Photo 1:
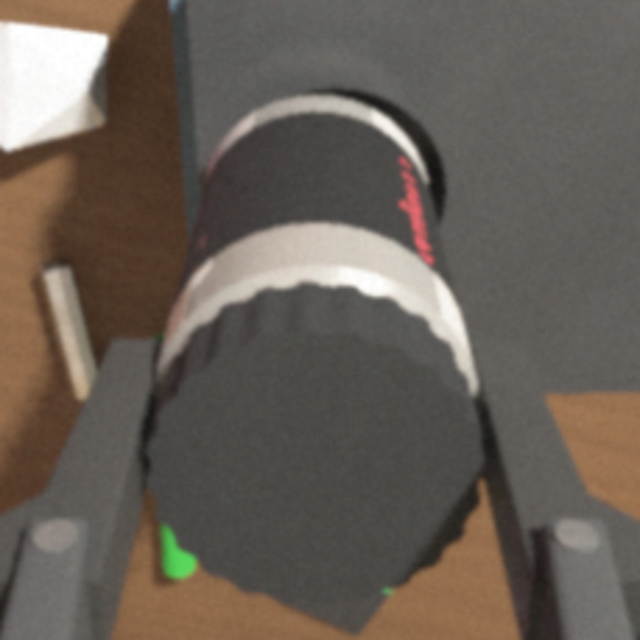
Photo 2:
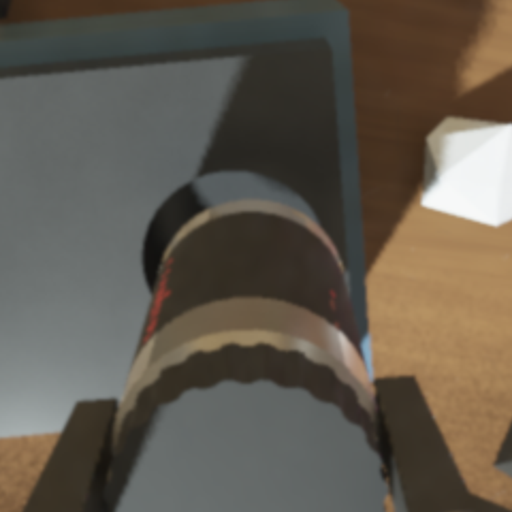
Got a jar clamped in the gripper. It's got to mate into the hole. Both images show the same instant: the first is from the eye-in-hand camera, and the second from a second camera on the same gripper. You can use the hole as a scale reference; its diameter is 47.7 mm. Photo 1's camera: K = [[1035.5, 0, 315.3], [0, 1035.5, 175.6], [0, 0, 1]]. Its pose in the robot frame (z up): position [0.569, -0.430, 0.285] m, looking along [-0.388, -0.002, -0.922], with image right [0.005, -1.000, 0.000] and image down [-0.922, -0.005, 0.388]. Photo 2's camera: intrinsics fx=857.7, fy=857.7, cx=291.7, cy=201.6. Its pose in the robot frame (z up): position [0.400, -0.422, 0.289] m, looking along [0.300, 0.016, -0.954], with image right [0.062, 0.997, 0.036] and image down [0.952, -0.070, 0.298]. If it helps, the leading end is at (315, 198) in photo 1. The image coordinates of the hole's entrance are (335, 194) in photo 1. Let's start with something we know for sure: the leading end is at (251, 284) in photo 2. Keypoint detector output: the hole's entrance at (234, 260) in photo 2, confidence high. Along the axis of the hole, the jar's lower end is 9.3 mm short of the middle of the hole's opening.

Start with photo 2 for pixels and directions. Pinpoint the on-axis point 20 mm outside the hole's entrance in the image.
(232, 291)

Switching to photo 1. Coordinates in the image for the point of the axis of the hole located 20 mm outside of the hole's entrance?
(337, 235)

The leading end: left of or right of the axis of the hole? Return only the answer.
Left

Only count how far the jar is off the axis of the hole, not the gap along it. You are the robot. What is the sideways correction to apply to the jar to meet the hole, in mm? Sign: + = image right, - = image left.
+4.1 mm

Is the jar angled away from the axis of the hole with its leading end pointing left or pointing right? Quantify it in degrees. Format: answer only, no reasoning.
0°

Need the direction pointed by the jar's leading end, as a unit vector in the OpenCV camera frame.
[0.00, -0.39, 0.92]

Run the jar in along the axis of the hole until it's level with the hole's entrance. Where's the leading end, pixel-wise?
(315, 180)

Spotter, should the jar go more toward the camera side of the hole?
No

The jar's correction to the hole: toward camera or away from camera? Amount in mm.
Away from camera, 3.3 mm.

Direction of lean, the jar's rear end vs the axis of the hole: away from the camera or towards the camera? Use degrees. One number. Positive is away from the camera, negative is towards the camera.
0

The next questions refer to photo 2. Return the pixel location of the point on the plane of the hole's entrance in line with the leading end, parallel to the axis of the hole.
(252, 270)

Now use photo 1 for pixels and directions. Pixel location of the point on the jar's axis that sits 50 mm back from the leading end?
(315, 326)

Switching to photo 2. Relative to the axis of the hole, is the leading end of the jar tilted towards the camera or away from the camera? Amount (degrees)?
0°
